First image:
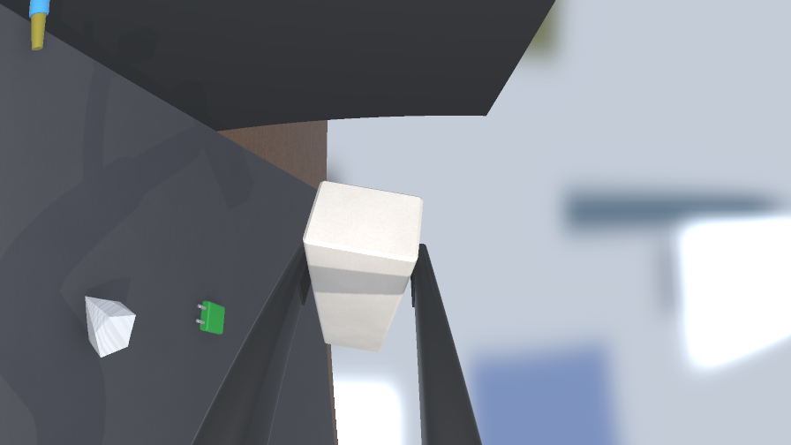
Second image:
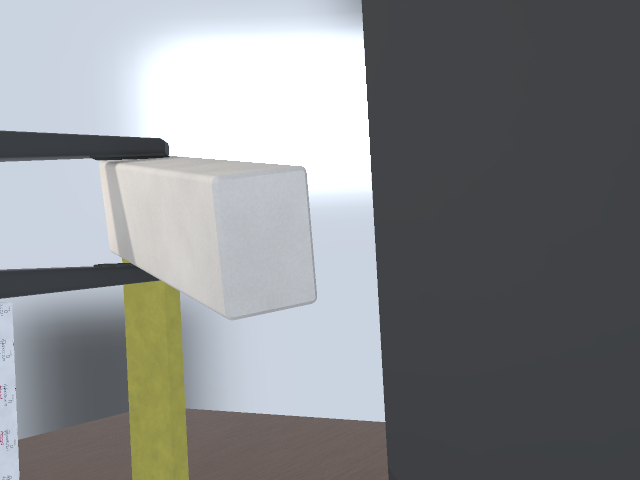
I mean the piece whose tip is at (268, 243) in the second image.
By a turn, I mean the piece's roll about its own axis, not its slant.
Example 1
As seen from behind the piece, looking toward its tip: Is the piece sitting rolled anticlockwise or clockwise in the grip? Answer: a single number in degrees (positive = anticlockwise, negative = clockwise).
-7
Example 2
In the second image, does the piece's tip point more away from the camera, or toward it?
Toward
